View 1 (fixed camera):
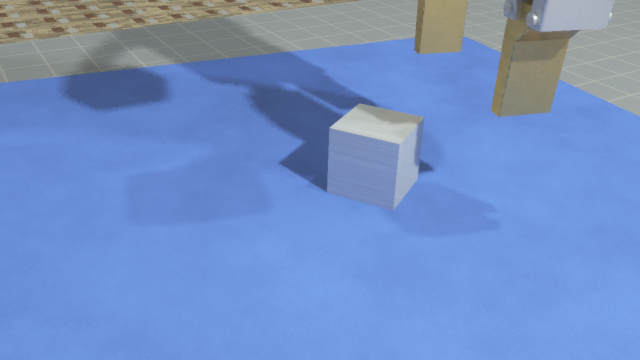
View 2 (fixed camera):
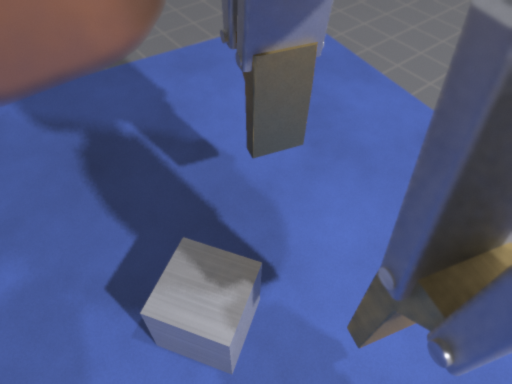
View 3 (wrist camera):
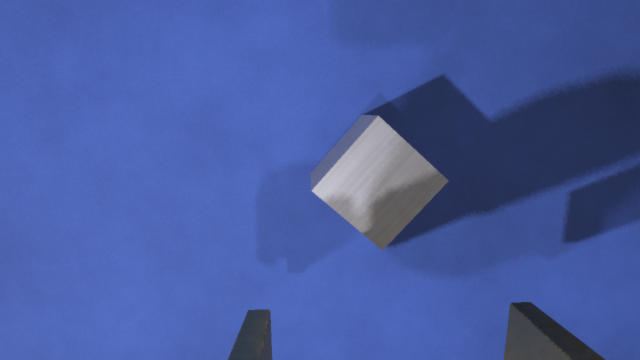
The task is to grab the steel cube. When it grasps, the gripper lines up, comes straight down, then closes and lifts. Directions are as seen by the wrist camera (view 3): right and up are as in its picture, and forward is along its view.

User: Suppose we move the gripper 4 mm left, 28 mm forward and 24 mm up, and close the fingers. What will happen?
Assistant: It slips out as the fingers close.

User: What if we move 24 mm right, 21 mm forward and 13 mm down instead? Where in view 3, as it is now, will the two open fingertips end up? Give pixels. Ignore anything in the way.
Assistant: (345, 352) and (538, 345)
